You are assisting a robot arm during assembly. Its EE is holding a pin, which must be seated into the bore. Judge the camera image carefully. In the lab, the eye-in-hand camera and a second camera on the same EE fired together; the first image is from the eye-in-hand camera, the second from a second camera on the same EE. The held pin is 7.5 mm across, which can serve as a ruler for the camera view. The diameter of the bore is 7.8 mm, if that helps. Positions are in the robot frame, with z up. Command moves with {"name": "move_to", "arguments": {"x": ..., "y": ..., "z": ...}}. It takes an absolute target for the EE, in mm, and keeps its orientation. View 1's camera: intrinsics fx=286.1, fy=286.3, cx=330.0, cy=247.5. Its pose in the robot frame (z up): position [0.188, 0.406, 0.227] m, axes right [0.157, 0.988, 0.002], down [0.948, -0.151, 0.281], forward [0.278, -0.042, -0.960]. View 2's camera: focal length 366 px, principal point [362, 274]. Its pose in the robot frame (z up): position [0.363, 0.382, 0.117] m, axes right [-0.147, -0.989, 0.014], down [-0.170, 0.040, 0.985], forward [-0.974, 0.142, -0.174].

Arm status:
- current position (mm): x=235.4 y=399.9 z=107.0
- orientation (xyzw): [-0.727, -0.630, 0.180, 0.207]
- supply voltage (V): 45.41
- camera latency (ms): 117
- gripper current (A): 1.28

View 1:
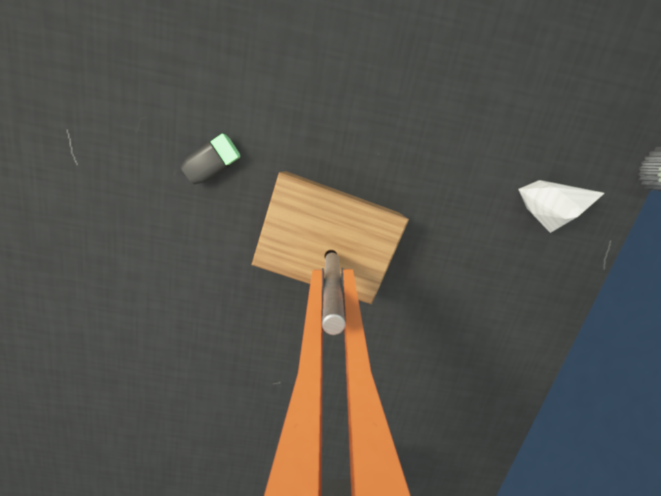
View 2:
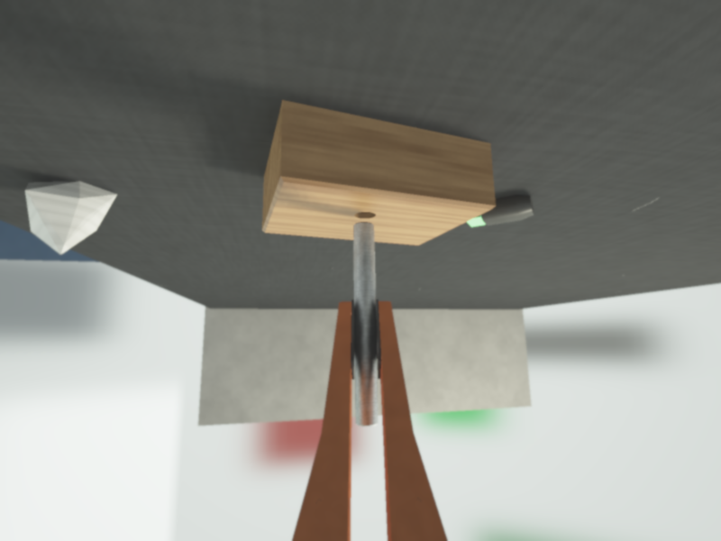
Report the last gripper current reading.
1.28 A
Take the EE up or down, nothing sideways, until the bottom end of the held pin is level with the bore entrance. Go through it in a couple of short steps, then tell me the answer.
Now at x=235.4 y=399.9 z=107.0
Move by x=0.0 y=0.0 z=-3.7
x: 235.4 + 0.0 = 235.4
y: 399.9 + 0.0 = 399.9
z: 107.0 - 3.7 = 103.3
Answer: {"name": "move_to", "arguments": {"x": 235.4, "y": 399.9, "z": 103.3}}
